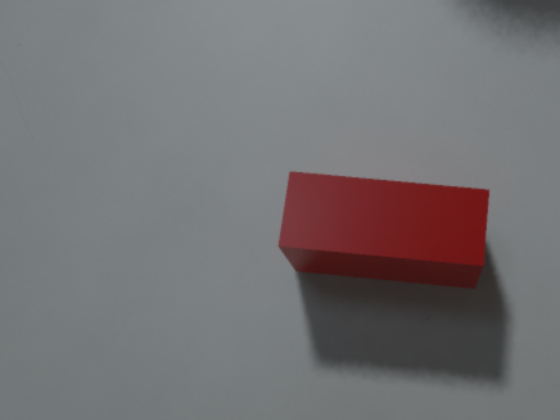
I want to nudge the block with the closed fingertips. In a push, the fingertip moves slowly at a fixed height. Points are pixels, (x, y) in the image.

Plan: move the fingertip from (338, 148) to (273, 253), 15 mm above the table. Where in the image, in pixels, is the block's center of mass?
(386, 232)

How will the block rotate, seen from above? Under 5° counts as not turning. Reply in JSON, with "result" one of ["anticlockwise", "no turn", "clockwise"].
{"result": "anticlockwise"}
